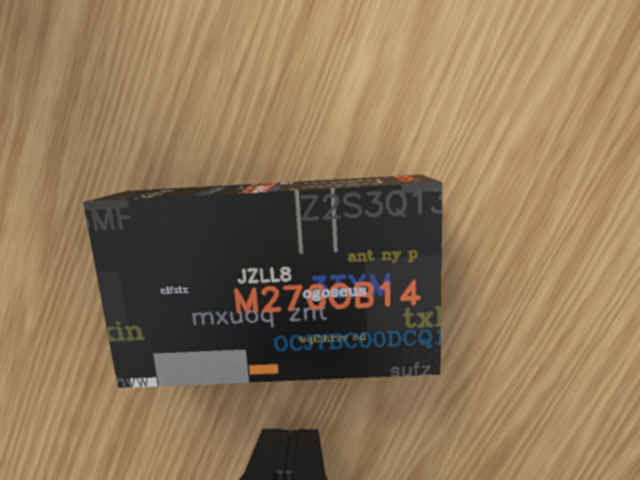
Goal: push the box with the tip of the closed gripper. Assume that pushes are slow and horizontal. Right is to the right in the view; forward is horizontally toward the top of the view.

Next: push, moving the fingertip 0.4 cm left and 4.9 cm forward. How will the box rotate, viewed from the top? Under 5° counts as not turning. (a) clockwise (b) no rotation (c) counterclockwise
b
